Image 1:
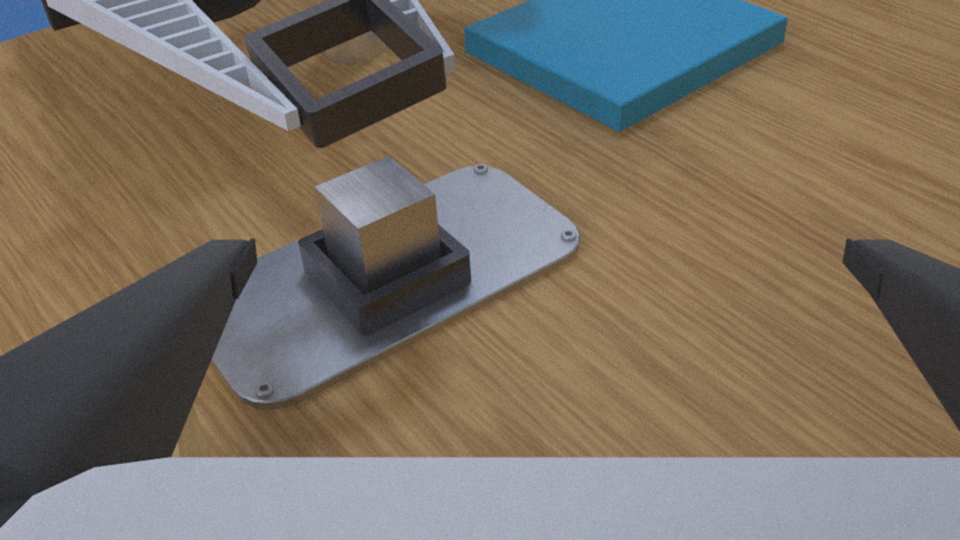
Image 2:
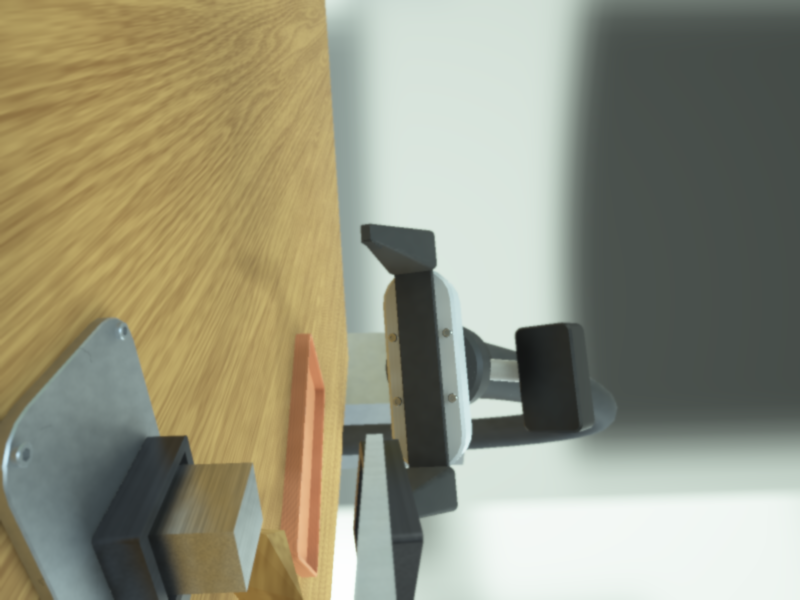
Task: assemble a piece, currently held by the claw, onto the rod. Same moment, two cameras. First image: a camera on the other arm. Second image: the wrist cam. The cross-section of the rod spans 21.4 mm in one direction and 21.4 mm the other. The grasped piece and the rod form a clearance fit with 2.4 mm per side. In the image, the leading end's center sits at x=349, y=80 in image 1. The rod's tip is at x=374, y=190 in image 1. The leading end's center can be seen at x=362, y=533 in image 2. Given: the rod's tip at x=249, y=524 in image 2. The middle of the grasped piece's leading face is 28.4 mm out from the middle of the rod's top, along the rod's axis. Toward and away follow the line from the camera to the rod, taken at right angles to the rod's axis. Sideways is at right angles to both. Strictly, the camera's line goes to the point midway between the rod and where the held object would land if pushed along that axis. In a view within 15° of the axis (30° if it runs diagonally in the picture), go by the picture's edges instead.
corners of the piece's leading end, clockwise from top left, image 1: x=252, y=72, x=376, y=19, x=449, y=88, x=318, y=151
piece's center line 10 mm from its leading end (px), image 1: x=341, y=44
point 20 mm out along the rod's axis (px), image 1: x=363, y=119
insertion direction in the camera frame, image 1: [0.05, 0.76, 0.65]
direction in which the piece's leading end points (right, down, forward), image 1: [0.06, 0.63, 0.77]
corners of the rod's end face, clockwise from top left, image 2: x=252, y=462, x=262, y=519, x=246, y=591, x=233, y=531
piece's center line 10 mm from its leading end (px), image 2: x=402, y=531
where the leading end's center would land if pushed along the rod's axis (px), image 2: x=247, y=538
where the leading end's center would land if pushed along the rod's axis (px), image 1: x=365, y=184

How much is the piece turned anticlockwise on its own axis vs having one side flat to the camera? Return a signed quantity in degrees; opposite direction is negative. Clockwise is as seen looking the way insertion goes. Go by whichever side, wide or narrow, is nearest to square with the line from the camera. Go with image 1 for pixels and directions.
21.2

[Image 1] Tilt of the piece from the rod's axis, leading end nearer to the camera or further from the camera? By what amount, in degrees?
9.6 deg further

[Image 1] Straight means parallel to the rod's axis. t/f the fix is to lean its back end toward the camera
false

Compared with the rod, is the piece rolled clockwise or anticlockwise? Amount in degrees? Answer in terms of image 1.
2.4 deg clockwise

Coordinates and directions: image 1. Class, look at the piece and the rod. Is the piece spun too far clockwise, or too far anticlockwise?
clockwise

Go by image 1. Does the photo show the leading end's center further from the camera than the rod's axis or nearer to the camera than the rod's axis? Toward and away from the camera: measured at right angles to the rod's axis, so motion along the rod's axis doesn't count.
further

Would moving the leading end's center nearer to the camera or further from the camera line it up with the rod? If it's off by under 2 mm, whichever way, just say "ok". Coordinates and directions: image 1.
nearer

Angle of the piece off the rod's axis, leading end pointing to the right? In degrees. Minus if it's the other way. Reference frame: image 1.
2.5

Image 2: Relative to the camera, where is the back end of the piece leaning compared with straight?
Away from the camera

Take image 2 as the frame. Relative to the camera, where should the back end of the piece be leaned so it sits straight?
Toward the camera

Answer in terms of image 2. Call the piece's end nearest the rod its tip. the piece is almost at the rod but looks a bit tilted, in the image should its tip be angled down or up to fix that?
its tip should be angled up.

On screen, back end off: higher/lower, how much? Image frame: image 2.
Higher, 1.7°
